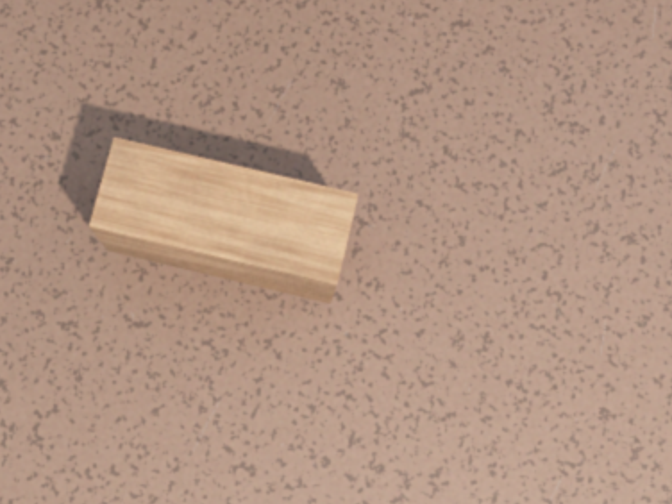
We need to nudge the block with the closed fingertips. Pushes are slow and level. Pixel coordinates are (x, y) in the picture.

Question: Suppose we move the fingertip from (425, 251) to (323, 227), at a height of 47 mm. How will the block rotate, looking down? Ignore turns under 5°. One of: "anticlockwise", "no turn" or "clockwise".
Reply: no turn
